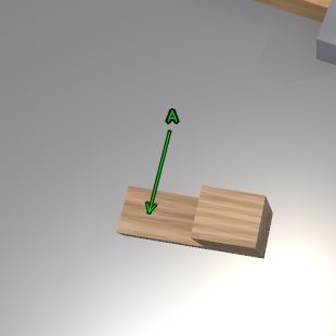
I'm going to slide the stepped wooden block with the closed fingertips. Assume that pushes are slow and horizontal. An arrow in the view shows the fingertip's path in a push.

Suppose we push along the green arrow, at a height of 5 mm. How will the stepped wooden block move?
It slides, and turns counterclockwise by about 30° (seen from above).
